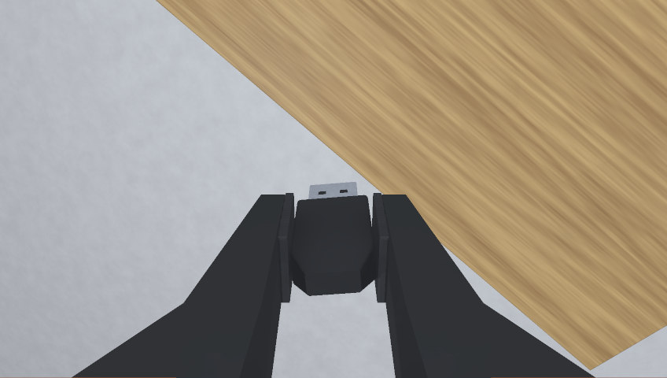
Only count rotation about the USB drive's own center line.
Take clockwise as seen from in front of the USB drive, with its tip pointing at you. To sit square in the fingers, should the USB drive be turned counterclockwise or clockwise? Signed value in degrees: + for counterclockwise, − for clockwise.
+4.8
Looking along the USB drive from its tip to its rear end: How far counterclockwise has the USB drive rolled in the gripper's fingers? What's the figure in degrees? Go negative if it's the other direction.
-4.8
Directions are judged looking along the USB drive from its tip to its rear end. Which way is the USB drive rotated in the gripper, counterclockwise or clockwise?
clockwise
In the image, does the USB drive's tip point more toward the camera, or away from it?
away
